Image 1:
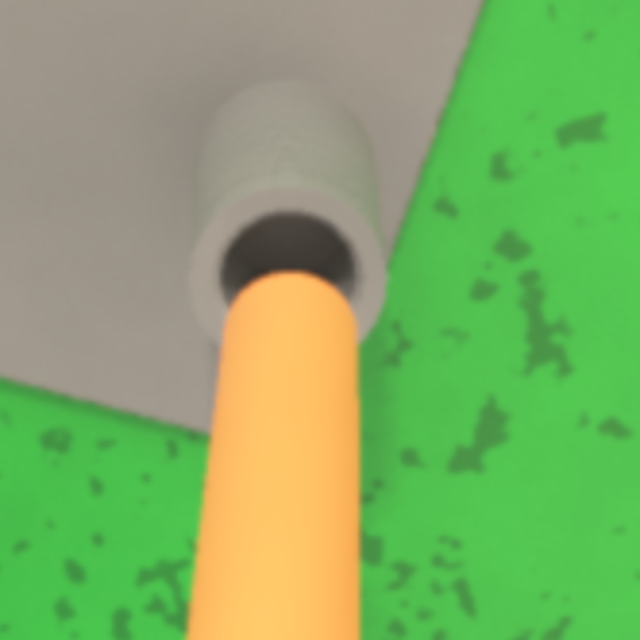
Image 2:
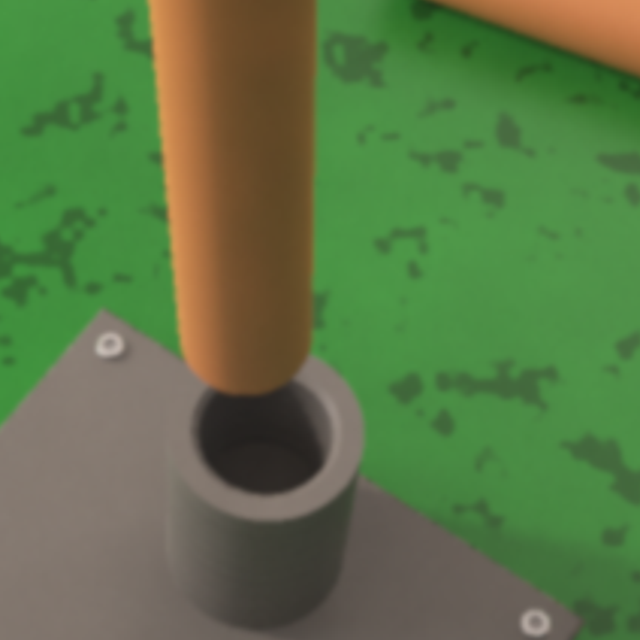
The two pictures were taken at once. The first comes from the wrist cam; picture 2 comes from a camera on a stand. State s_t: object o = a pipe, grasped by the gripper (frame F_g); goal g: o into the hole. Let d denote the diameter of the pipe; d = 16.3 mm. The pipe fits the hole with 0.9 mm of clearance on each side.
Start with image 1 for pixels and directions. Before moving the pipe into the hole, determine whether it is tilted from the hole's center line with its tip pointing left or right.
Right
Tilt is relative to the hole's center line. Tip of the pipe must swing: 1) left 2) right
1
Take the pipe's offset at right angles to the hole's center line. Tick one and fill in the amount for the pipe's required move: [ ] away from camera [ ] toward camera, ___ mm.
Away from camera, 4 mm
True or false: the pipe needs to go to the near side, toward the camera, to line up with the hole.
False
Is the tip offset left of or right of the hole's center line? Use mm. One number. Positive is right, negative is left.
0
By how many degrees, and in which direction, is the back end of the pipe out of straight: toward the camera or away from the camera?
2.6°, toward the camera
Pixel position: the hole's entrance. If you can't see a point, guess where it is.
(288, 282)
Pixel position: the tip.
(290, 337)
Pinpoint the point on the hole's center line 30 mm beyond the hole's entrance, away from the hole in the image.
(290, 390)
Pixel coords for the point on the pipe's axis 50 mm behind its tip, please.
(278, 539)
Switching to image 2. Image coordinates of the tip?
(246, 336)
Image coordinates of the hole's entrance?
(266, 430)
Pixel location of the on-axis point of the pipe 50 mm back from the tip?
(237, 109)
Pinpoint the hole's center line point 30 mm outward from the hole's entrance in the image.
(276, 316)
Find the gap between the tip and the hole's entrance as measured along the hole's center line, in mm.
23 mm
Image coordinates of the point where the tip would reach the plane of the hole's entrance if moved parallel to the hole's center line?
(240, 421)
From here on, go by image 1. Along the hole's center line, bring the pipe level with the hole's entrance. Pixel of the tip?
(288, 256)
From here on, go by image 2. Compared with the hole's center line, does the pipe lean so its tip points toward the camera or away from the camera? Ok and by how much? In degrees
Away, 1.5 deg
